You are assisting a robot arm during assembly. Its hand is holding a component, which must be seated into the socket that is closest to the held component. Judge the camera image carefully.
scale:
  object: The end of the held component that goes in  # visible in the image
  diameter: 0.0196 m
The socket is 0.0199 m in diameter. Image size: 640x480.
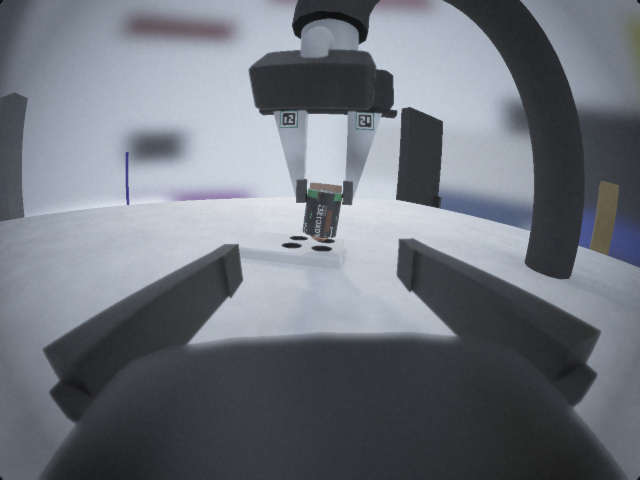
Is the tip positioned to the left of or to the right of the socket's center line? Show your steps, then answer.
Tip at (318, 239), socket at (321, 248)
Gap along the axis ≈ 10.0 mm
Pushed straight in, it lands at (317, 249)
Its miss has a component of 3.9 px to the left
Scale that way ≈ 0.98 px/mm
Offset = 3.9 / 0.98 = 4.0 mm
Answer: Left
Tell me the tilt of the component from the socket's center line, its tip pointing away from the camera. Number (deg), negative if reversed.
0
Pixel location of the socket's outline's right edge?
(331, 249)
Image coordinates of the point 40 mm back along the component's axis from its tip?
(324, 200)
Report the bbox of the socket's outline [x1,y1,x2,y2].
[312, 245, 331, 251]
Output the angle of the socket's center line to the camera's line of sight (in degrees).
73°
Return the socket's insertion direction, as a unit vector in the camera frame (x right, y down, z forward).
[-0.06, 0.96, 0.26]
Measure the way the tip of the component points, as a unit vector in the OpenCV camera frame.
[-0.14, 0.96, 0.26]
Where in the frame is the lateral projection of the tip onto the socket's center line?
(322, 239)
